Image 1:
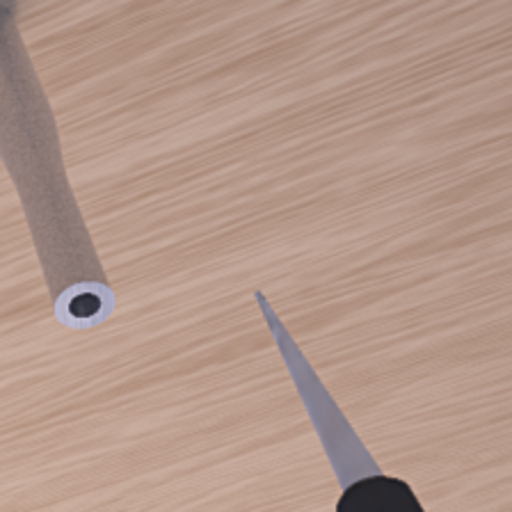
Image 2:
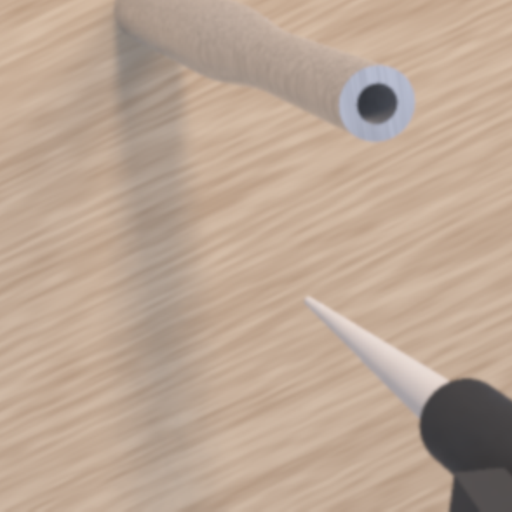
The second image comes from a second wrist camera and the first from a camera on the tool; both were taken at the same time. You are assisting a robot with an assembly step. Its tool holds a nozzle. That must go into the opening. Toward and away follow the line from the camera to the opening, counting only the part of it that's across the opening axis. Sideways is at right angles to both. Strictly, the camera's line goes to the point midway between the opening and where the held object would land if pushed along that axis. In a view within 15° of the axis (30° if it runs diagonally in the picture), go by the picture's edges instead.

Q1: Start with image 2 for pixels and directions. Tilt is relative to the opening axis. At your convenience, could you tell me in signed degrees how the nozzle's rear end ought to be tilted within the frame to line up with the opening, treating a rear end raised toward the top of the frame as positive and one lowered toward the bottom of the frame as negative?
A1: -2.0°

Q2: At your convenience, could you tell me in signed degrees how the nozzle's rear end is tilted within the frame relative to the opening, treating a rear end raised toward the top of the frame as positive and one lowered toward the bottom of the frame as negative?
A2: +2.0°

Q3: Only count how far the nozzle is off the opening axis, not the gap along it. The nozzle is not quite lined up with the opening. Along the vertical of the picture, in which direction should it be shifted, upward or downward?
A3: Upward

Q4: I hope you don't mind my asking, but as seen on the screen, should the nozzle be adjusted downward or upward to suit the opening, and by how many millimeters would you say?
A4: Upward, 27.8 mm

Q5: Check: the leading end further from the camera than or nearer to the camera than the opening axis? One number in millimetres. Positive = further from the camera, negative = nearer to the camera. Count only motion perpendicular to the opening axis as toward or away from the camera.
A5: -4.9

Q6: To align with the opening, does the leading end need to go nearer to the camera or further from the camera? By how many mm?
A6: Further, 4.9 mm

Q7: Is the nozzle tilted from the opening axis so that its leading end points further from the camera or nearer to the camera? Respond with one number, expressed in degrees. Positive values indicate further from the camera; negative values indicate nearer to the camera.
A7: 1.2

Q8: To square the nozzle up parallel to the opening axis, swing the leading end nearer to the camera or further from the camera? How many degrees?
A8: Nearer, 1.2°
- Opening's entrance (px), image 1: (84, 305)
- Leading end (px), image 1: (257, 293)
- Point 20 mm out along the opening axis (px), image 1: (112, 384)
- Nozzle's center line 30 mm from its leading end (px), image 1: (346, 453)
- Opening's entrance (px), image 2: (377, 103)
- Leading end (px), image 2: (308, 301)
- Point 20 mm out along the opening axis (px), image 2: (449, 133)
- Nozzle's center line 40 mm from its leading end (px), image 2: (481, 437)
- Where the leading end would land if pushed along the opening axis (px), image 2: (246, 246)
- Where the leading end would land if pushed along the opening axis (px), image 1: (207, 209)

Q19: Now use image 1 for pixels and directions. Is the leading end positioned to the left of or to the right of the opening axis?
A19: Right

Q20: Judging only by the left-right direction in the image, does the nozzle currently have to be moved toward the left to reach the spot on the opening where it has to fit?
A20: Yes

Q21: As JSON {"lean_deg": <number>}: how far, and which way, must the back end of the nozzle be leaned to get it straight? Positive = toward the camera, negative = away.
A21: {"lean_deg": 2.1}

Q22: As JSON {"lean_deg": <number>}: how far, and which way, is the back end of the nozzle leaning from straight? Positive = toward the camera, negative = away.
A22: {"lean_deg": -2.1}
